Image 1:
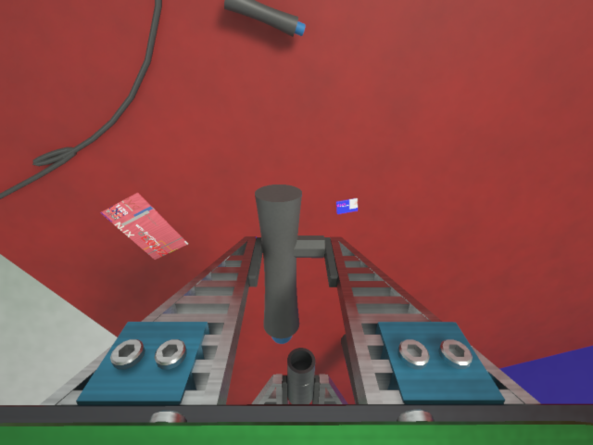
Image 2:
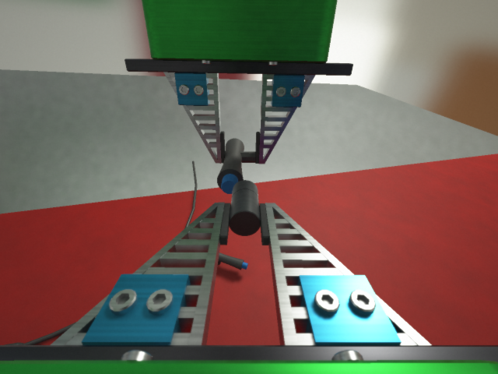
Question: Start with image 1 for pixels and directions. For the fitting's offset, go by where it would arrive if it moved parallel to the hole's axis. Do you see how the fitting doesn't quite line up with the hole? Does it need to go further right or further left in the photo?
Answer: It needs to go further right.

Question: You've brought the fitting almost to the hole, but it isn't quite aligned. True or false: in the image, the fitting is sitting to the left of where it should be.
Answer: True

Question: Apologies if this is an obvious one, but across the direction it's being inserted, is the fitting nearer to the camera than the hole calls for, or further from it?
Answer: further
